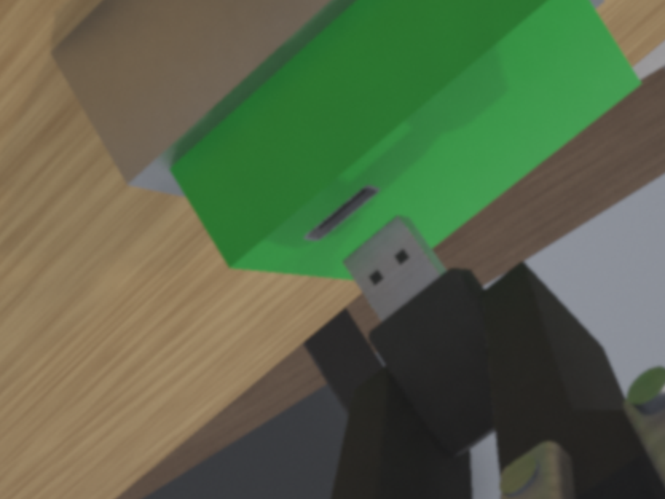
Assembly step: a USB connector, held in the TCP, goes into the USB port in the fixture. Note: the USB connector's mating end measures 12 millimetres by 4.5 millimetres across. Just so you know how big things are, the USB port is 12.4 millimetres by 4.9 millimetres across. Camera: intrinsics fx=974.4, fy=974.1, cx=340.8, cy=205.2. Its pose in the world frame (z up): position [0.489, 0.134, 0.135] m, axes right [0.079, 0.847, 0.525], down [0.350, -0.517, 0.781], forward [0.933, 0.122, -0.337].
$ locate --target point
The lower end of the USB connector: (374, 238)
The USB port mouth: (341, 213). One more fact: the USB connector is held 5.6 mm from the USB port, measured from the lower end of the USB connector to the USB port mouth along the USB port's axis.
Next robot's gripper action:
Twist the USB connector 2° clockwise, as seen from its tail end. Shift the USB connector 2.1 mm left and 2.6 mm toward the camera. Then slide it straight in.
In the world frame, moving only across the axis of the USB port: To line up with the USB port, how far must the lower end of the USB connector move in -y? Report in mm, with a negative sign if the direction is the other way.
2.4
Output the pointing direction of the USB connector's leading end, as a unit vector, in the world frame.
[0.00, 0.00, -1.00]
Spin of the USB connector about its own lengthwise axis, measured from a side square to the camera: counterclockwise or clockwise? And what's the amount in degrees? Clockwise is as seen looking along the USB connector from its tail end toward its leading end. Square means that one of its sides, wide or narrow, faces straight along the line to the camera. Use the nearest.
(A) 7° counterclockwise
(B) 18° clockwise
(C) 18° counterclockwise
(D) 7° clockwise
C
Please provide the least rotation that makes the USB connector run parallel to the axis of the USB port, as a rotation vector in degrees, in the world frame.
[0, 0, 0]
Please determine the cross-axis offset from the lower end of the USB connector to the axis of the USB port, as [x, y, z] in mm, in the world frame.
[-2.3, -2.4, 0.0]
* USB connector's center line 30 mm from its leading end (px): (485, 401)
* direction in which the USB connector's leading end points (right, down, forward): [-0.53, -0.78, 0.34]
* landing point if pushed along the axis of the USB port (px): (356, 210)
